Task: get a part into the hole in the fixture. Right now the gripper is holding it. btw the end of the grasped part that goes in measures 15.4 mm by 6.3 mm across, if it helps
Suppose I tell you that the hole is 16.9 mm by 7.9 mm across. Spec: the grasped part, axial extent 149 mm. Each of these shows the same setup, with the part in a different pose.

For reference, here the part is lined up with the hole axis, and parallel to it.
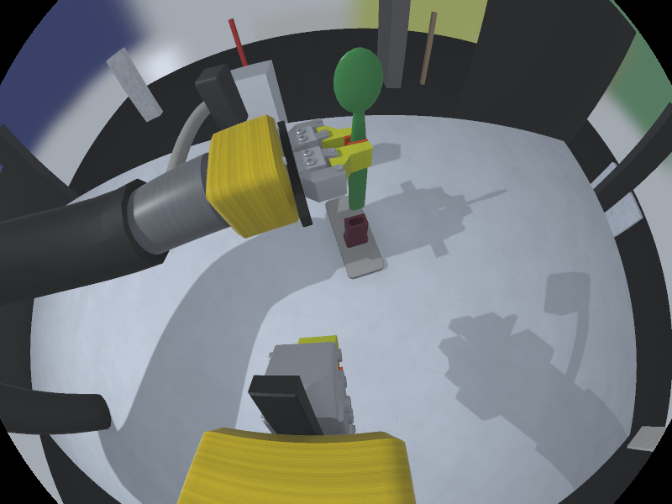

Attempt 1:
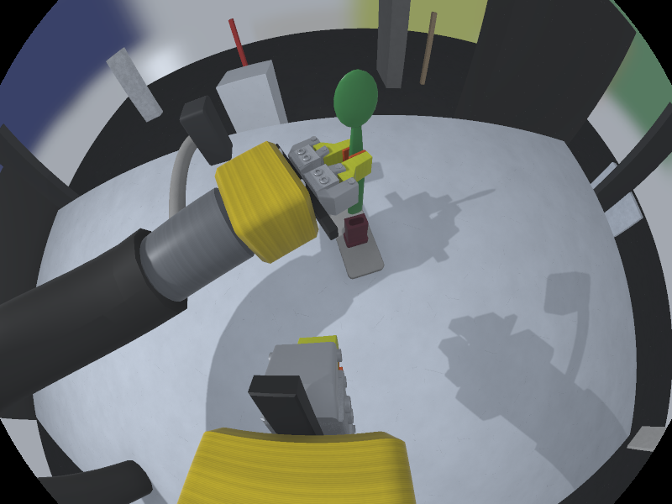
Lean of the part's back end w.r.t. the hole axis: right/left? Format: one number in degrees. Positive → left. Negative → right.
0
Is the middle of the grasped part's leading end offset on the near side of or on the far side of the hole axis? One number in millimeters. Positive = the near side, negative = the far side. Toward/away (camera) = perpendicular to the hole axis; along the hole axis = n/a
-4.9
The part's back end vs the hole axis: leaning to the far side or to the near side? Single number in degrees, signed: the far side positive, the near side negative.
0

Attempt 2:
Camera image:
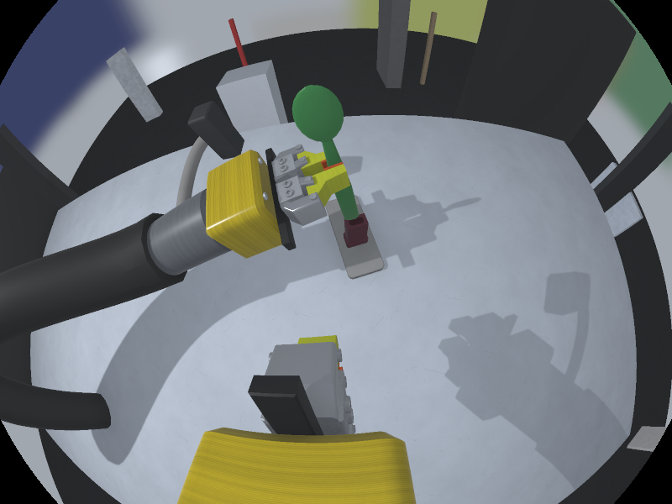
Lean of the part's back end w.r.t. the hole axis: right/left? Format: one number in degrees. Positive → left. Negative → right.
8
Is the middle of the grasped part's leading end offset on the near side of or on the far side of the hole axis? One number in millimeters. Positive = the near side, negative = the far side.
1.4
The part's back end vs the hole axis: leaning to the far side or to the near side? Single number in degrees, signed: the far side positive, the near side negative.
-3

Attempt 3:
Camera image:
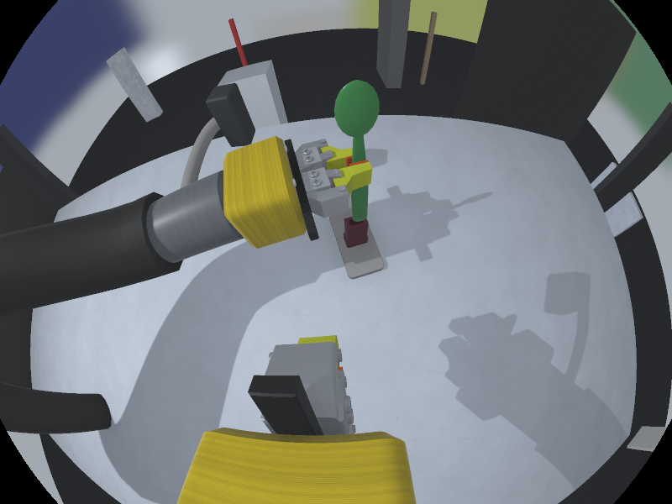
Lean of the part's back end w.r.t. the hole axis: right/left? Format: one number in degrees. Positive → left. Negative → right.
2
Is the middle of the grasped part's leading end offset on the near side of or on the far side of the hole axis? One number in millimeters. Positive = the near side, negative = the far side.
0.2
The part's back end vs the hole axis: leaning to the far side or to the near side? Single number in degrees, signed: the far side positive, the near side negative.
1

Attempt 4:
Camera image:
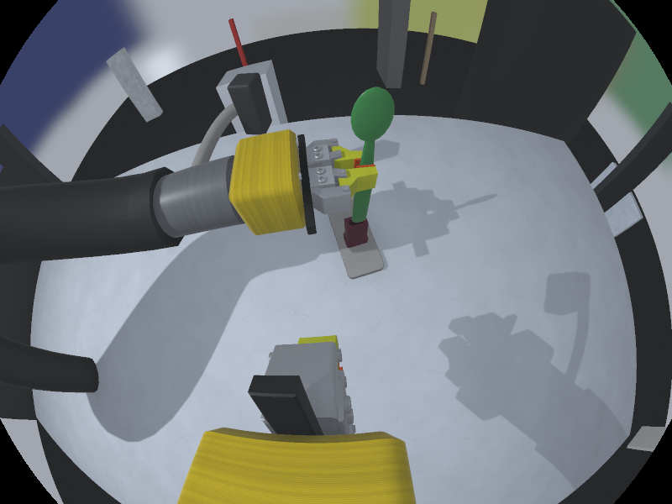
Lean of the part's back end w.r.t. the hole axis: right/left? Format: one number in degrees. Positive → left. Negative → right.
-3
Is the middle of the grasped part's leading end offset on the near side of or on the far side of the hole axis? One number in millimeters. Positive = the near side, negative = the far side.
-0.8
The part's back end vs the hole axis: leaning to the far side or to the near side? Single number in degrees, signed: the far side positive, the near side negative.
1

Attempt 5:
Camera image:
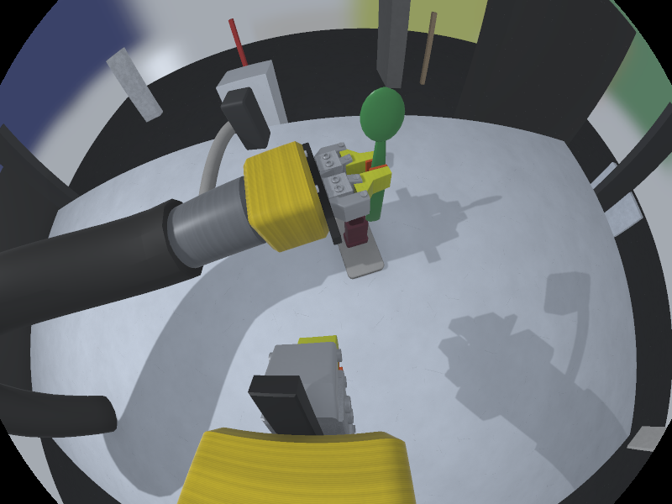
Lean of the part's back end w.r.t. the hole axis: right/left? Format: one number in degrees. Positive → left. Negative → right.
1
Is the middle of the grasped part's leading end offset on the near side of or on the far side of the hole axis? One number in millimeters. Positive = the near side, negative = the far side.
-3.0
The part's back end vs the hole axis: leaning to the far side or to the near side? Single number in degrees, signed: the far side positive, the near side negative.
0

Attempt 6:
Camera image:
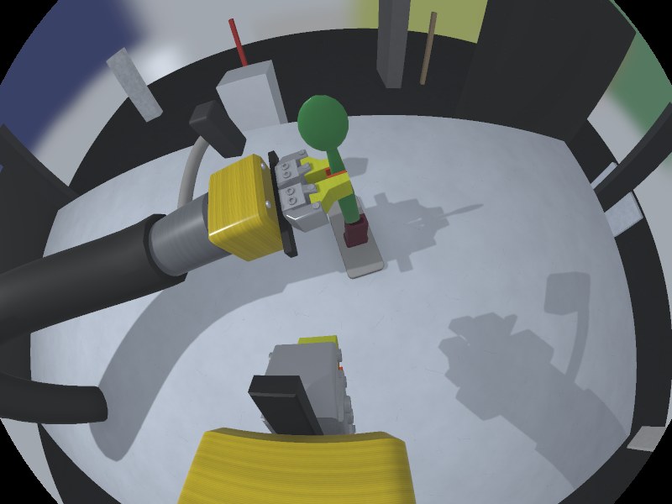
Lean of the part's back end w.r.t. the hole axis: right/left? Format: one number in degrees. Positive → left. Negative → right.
7
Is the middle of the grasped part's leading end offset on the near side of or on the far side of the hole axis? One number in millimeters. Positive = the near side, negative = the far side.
3.5
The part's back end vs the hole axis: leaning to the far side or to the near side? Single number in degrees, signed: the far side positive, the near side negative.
-5

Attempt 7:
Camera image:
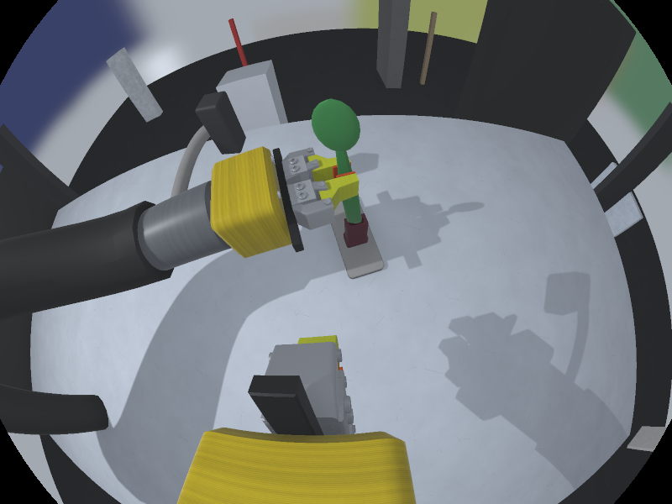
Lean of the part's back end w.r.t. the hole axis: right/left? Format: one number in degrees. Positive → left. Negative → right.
5
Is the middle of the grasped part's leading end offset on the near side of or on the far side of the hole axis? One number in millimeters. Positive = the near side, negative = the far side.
0.8
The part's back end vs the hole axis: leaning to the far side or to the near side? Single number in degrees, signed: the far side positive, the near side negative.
-4
